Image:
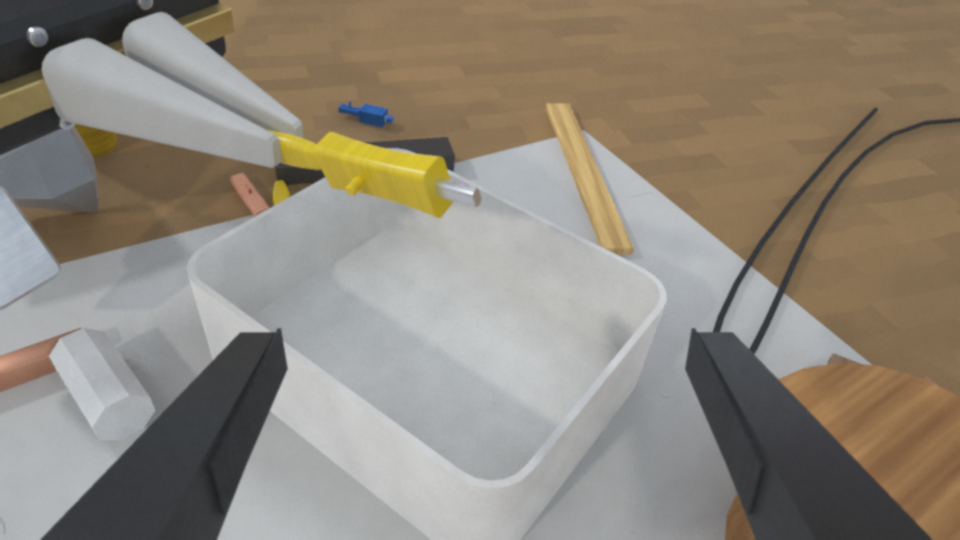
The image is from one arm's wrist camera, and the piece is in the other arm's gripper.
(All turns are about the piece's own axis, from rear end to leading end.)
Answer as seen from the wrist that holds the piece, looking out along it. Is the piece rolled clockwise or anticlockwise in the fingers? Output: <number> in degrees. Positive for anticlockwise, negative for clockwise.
-14
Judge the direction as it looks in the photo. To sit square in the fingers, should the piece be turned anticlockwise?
No
